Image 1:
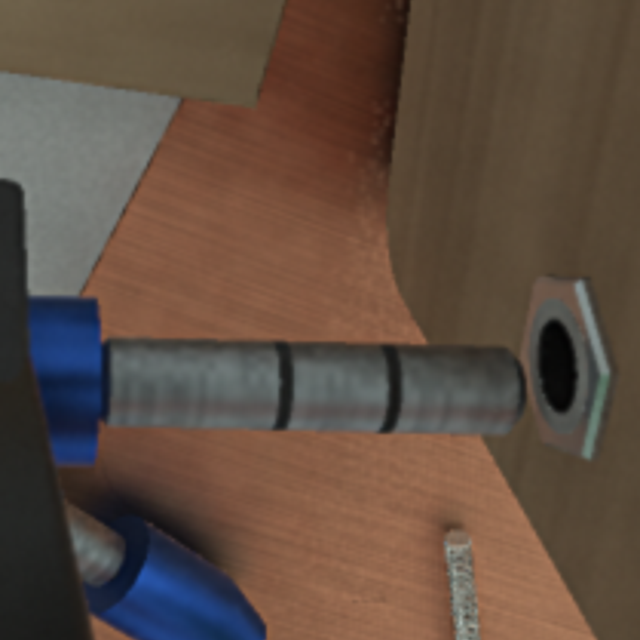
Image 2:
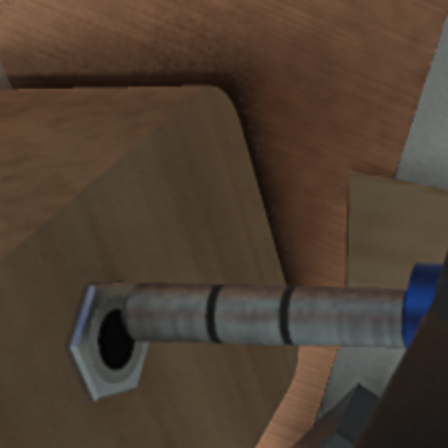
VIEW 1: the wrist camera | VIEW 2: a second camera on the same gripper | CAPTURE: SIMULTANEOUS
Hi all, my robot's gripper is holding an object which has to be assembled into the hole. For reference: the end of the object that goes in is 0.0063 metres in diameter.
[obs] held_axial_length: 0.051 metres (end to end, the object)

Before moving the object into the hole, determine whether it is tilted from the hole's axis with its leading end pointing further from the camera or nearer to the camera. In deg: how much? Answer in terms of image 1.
0 degrees
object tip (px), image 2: (132, 311)
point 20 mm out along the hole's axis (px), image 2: (298, 340)

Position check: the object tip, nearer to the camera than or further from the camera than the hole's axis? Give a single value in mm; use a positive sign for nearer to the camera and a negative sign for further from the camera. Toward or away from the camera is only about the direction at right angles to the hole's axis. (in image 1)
-3

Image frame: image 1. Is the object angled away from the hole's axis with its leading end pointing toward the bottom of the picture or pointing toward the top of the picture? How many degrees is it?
down, 5 degrees

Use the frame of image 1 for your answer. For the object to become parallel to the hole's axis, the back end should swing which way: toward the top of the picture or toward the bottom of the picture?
down
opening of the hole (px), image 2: (116, 339)
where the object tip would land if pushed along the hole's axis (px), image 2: (113, 311)
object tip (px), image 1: (515, 391)
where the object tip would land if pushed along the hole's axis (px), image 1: (544, 389)
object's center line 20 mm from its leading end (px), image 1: (234, 384)
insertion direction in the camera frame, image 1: [1.00, -0.07, 0.03]

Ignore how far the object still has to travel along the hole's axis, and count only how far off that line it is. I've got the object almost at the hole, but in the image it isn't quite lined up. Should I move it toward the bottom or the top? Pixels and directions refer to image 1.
top
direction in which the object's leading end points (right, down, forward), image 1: [1.00, 0.02, 0.02]
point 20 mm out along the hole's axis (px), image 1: (271, 386)
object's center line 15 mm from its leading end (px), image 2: (274, 315)
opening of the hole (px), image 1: (557, 366)
